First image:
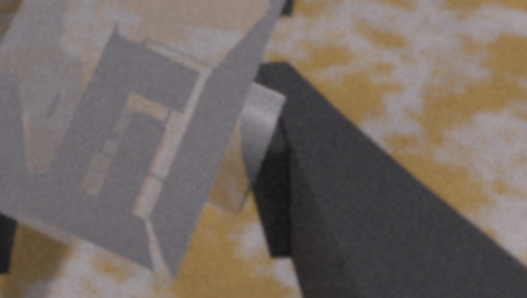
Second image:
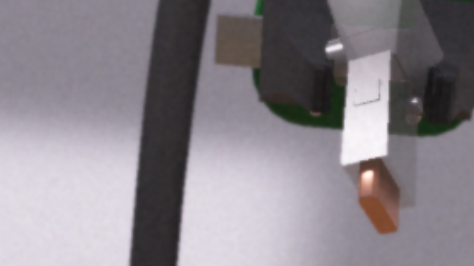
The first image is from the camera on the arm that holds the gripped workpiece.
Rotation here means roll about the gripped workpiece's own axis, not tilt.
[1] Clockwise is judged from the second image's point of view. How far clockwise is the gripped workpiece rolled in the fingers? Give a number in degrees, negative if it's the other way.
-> -27
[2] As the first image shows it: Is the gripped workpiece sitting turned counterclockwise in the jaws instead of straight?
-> No
